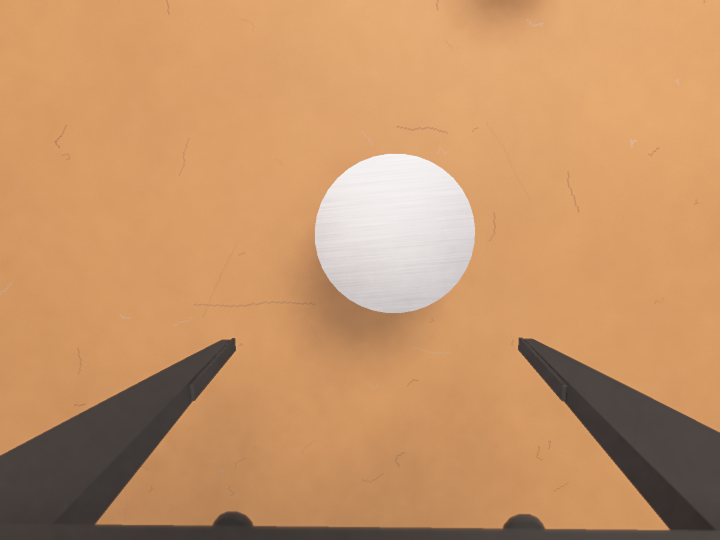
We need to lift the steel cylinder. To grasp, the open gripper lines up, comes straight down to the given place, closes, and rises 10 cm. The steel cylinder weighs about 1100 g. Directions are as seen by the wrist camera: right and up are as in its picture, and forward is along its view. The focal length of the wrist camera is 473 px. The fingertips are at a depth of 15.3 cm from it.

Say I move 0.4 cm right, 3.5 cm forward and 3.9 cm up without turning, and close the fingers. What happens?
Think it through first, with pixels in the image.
Open fingertips: [267, 232] and [497, 230]
Their height above the table: 3.8 cm
Way in: clear.
The fingers overlap it by 2.0 cm from their tips.
Width at the pads: 5.6 cm
Once gripped, the pads press on it head-on.
Weight: about 1100 g
Center of mass: [391, 227], 0.1 cm horizontally from the middle of where it's gripped
The pads can hold that.
Answer: It's held firmly, and lifts cleanly.

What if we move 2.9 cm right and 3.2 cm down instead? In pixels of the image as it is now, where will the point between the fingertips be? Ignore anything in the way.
[465, 441]

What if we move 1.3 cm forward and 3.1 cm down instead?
[374, 426]

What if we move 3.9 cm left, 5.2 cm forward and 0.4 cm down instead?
[282, 335]

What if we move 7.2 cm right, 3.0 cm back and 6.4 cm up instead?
[659, 115]

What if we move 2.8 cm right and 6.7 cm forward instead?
[430, 321]

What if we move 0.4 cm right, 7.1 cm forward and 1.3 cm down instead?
[379, 347]
